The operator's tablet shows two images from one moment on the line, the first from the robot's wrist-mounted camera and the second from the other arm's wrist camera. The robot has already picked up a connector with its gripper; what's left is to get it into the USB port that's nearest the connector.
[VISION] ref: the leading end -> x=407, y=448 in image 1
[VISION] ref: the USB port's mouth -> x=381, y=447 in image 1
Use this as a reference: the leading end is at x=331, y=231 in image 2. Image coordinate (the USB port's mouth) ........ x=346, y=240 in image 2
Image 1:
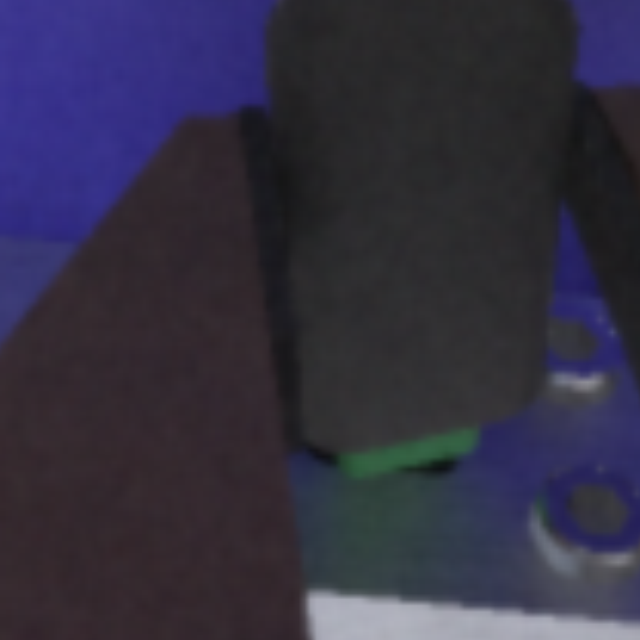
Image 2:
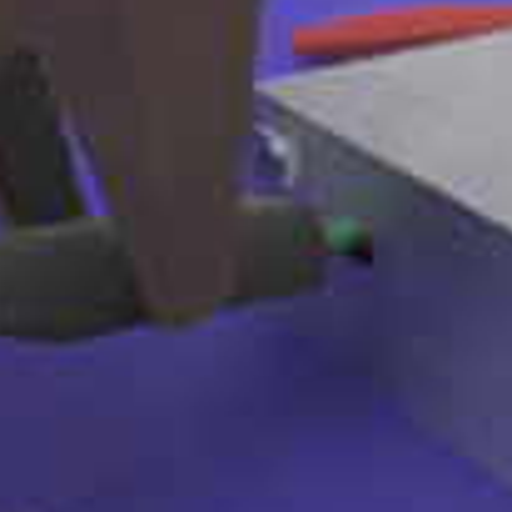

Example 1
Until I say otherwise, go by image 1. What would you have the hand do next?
Swing the connector's back end 6° to the right and 10° away from the viewer, pivoting on its leading end. Roll it 15° clockwise, as seen from its back end. Move the connector 1.4 mm to the left. Then slide it straight in.
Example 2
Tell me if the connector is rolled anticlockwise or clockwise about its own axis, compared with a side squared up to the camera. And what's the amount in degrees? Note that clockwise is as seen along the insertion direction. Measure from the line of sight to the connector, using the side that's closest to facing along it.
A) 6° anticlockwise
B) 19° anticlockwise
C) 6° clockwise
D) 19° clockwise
B
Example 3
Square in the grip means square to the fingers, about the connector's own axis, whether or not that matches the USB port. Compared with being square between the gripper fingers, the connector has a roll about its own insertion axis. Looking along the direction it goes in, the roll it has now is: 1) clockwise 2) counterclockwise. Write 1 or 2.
2
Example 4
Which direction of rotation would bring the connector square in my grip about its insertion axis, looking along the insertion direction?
Clockwise
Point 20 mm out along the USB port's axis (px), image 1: x=440, y=187
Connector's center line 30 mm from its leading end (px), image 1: x=419, y=96
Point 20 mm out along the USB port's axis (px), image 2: x=160, y=289
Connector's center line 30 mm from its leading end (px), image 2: x=73, y=279
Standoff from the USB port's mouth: 0.8 mm
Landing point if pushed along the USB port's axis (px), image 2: x=338, y=229
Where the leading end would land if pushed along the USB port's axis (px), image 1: x=404, y=457
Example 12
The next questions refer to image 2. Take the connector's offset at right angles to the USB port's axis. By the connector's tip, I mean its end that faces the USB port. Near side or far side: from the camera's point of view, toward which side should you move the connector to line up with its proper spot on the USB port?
Near side
